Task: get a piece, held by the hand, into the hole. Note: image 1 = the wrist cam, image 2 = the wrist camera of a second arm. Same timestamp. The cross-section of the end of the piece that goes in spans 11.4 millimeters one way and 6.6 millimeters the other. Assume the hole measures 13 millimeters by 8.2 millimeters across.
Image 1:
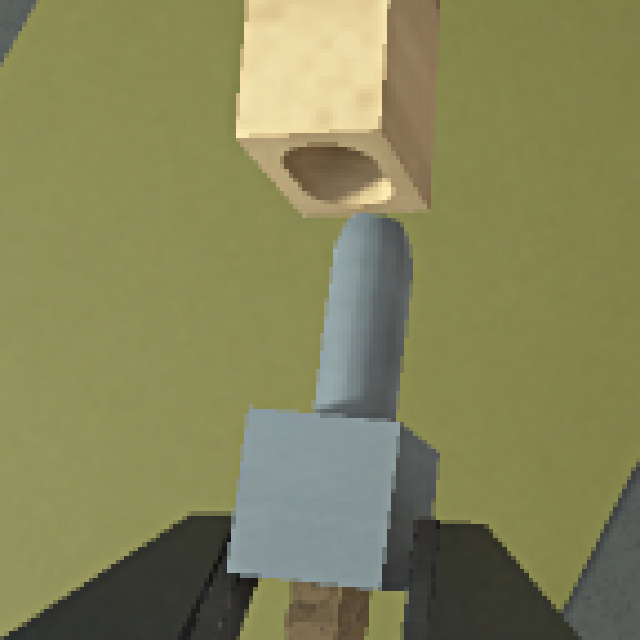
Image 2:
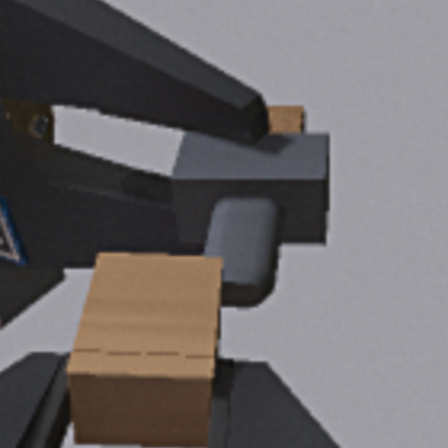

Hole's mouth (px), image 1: (338, 176)
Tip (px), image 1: (379, 227)
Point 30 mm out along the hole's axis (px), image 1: (314, 520)
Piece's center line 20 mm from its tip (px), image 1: (352, 437)
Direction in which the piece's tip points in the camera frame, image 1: [0.11, -0.98, 0.14]
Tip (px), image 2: (234, 295)
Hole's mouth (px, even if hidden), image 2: (161, 290)
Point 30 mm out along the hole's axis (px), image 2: (179, 183)
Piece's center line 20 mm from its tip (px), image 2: (249, 211)
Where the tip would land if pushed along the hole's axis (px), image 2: (234, 297)
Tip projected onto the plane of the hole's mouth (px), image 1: (379, 221)

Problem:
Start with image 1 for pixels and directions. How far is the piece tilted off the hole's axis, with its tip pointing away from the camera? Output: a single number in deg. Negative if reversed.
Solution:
-6

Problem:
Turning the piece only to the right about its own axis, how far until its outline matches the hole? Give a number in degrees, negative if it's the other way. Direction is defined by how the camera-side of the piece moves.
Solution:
-6

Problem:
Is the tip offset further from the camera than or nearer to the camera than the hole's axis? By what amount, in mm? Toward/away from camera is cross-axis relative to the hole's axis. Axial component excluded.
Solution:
9.6 mm further

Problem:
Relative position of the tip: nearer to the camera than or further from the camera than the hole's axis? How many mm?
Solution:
9.6 mm further

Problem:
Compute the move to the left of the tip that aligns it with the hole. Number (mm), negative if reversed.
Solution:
+3.9

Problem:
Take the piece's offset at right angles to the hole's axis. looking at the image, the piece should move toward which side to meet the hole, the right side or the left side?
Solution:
the left side

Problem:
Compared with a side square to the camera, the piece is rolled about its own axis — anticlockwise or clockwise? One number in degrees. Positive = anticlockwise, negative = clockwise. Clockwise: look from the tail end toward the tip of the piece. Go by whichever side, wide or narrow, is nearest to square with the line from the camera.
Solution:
+12
